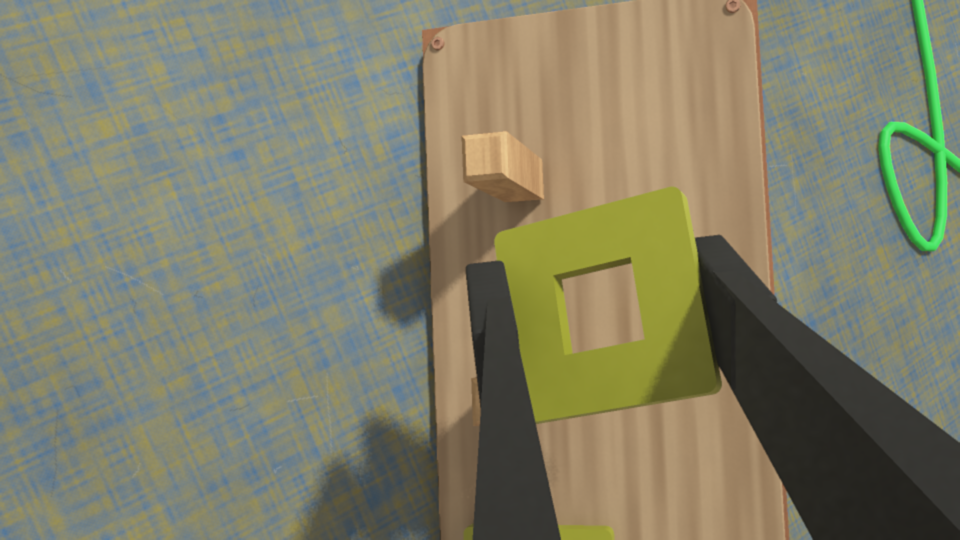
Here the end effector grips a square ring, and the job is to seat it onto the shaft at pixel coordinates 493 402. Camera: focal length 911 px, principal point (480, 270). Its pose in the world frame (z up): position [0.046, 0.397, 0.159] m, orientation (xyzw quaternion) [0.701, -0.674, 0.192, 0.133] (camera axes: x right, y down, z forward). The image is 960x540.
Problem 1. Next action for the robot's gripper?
Swing the square ring's rear end 11 degrees right and 8 degrees toward the bottom of the picture, pivoting on its leading end. Twist it 8 degrees clockwise, as seen from its rear end. Shift the square ring 30.4 mm left and 22.3 mm toward the bottom of the picture. Then guide it straight on.
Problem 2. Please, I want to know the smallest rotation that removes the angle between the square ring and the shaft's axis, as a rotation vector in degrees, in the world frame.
[11, -6, 6]
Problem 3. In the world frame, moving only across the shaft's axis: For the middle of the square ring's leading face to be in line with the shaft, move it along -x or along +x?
-x
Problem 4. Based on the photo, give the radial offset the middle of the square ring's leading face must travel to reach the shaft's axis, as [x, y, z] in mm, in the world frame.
[-22.5, 21.6, -21.1]
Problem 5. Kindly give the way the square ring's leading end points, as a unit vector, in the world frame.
[-0.10, -0.80, -0.59]
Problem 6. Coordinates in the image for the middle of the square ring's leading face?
(605, 310)
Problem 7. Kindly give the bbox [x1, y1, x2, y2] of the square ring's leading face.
[503, 190, 724, 425]
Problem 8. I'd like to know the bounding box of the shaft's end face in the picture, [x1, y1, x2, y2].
[474, 382, 512, 421]
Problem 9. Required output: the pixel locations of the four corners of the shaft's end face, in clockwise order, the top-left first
(474, 383), (510, 382), (512, 420), (476, 421)
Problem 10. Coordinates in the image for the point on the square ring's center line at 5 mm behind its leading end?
(597, 306)
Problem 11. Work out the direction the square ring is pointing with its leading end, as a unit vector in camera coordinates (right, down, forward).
[0.45, 0.19, 0.87]
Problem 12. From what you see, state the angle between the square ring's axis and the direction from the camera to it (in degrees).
21 degrees
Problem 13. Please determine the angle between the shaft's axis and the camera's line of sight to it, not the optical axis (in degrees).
16 degrees
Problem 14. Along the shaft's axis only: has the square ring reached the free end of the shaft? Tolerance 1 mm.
no
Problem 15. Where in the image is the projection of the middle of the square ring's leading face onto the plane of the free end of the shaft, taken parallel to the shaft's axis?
(617, 310)
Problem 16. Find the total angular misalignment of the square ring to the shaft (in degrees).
14 degrees
